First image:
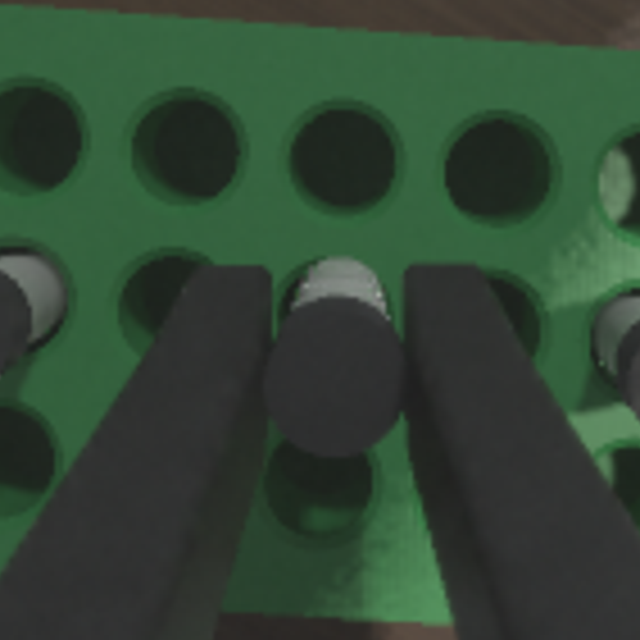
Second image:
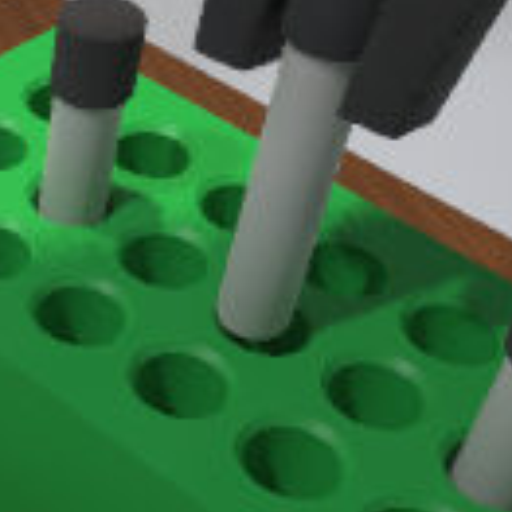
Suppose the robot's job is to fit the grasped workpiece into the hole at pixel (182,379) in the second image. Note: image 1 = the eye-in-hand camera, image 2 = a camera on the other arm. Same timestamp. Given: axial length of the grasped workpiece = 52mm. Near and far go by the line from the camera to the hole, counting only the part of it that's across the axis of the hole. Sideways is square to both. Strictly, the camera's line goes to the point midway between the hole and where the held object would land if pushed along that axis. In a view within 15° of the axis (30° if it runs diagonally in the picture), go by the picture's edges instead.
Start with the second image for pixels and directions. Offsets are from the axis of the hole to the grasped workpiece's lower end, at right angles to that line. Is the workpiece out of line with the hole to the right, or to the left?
right
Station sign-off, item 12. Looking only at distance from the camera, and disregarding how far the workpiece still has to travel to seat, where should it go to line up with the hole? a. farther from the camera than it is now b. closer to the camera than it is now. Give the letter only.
b
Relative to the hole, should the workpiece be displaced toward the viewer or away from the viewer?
Toward the viewer
